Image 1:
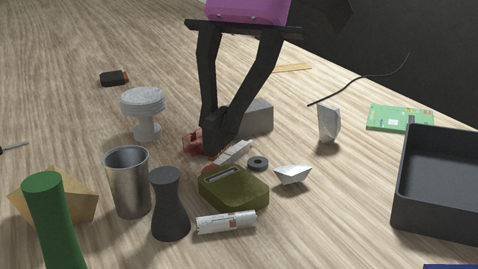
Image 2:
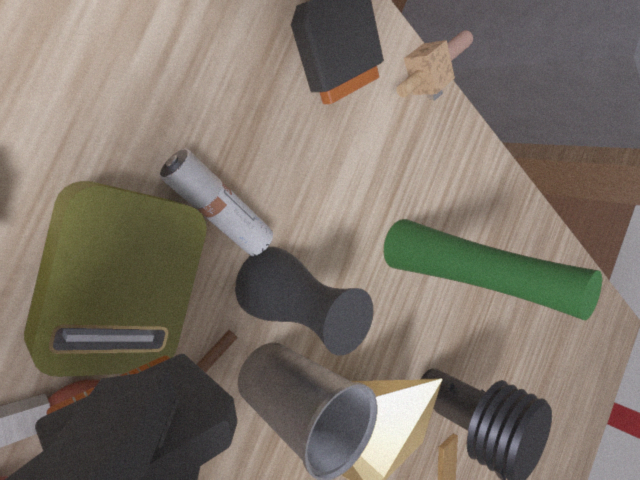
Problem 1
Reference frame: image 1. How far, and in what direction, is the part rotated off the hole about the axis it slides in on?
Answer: 26 degrees counterclockwise

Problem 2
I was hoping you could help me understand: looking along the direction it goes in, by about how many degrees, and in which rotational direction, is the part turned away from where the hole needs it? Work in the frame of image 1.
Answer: 26° counterclockwise

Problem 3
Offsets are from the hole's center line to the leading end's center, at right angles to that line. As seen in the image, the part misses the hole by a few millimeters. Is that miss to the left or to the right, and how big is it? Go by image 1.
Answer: To the left, 0.9 mm

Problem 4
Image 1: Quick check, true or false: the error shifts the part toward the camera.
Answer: False

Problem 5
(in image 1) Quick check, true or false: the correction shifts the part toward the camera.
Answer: True

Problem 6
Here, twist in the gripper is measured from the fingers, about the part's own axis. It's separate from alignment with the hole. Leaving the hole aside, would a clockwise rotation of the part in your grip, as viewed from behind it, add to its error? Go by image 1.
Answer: Yes
